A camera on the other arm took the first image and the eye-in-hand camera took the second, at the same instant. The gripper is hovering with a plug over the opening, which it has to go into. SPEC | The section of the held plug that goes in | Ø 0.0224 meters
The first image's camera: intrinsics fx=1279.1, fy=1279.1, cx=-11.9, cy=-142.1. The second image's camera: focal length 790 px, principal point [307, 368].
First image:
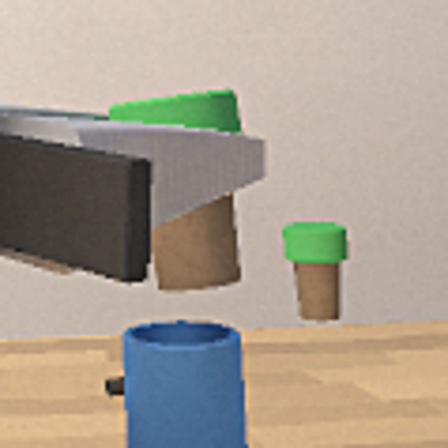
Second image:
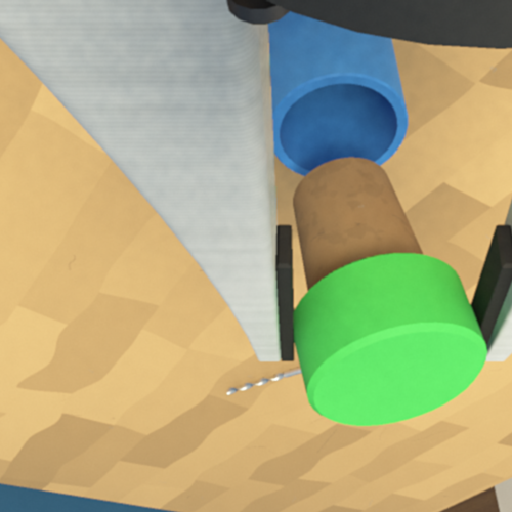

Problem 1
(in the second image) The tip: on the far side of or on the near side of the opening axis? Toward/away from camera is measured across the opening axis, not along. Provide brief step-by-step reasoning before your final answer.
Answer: The second image: tip at [341, 195], opening at [338, 131]
The first image: tip at [199, 284], opening at [180, 333]
Let g be the gap along the axis, d the offset away from the second image's camera, and s the offset to the right in the second image
s ≈ -1.2 mm
In the second image it looks 12.0 mm out along the axis: 0.69 g + 0.73 d = 12.0
In the first image it looks 10.9 mm out along the axis: 0.98 g + 0.17 d + 0.12 s = 10.9
Solving: g = 10.1 mm, d = 6.9 mm
Final answer: far side
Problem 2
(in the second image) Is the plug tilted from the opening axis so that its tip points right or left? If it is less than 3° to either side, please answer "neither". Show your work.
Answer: Tip at [341, 195]
30 mm back along its center line: [378, 316]
If it were straight, that would be at [359, 321]
The difference has a component of 19.8 px right
At about 5.62 px/mm, that's 19.8 / 5.62 = 3.5 mm
Its back end leans asin(3.5 / 30) = 7° that way, so its tip points left
Final answer: left
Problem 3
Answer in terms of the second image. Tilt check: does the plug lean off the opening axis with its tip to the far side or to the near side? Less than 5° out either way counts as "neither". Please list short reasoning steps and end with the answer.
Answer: Tip at [341, 195]
30 mm back along its center line: [378, 316]
If it were straight, that would be at [359, 321]
The difference has a component of 1.1 px to the near side
At about 3.08 px/mm, that's 1.1 / 3.08 = 0.4 mm
Its back end leans asin(0.4 / 30) = 1° that way, so its tip points to the far side
Final answer: neither
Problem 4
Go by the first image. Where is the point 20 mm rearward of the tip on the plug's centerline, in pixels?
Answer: [186, 197]
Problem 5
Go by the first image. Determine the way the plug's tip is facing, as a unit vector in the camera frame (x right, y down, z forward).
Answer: [0.13, 0.97, -0.22]
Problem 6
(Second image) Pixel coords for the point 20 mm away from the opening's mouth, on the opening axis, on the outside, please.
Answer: [349, 209]
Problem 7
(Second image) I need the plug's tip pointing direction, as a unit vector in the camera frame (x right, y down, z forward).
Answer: [-0.20, -0.83, 0.52]
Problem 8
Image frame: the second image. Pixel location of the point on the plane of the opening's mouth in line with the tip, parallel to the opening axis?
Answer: [336, 158]
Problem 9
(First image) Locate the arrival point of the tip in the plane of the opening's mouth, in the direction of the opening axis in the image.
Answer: [202, 328]
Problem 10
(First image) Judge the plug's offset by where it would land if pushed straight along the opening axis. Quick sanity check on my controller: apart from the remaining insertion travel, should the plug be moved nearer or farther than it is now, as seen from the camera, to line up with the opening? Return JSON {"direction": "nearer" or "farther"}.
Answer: {"direction": "nearer"}
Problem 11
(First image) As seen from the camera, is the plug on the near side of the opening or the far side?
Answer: far
